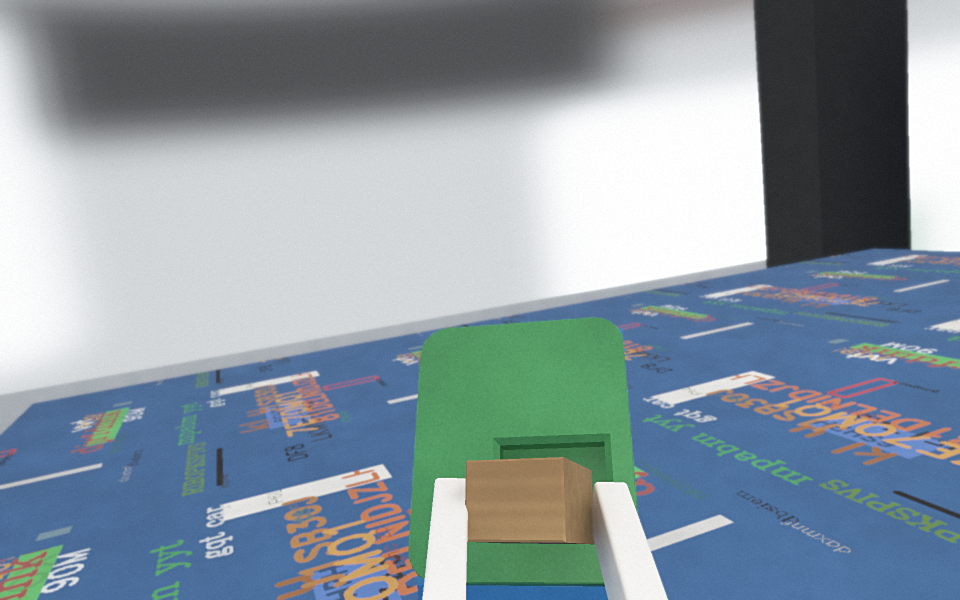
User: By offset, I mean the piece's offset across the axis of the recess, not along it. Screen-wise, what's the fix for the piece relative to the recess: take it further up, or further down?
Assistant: Take it further up on the screen.
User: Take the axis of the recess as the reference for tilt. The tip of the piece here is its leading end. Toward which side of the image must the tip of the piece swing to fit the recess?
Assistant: Left
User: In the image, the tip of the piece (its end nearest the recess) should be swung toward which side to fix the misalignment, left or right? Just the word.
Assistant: left
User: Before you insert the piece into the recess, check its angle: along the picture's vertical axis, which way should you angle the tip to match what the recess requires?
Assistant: Down
